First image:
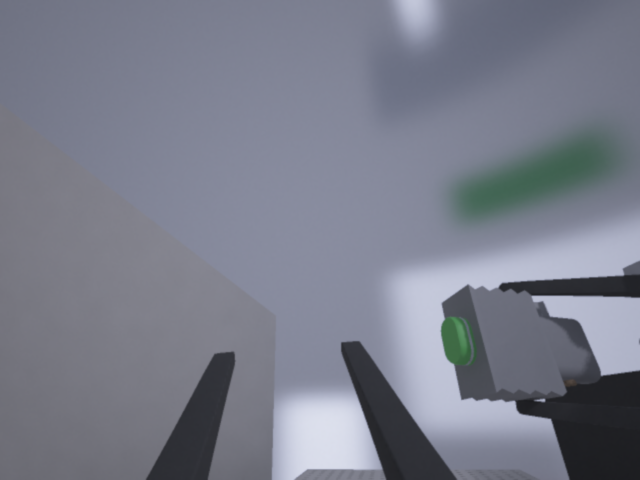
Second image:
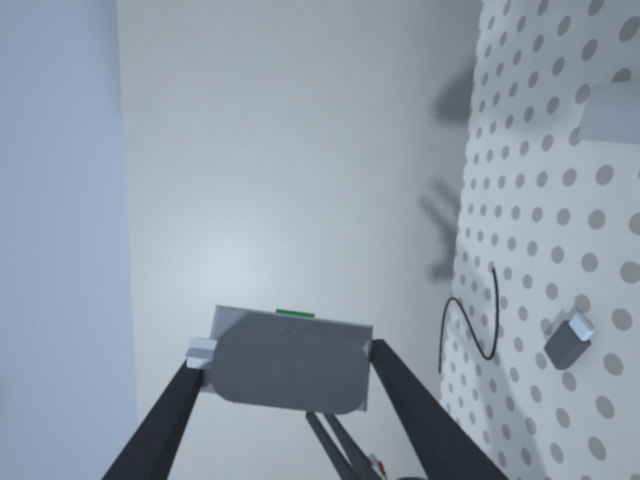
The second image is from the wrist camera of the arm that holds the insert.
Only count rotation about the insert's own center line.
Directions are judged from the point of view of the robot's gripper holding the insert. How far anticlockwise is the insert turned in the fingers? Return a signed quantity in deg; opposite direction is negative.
-12

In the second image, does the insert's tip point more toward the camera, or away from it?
Away

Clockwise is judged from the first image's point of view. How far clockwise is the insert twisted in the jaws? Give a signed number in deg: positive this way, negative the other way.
-12

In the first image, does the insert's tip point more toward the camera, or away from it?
Toward

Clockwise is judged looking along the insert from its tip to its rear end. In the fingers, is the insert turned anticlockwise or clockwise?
Anticlockwise

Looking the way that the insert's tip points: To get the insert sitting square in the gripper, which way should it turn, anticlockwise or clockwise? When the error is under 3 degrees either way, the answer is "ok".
Anticlockwise
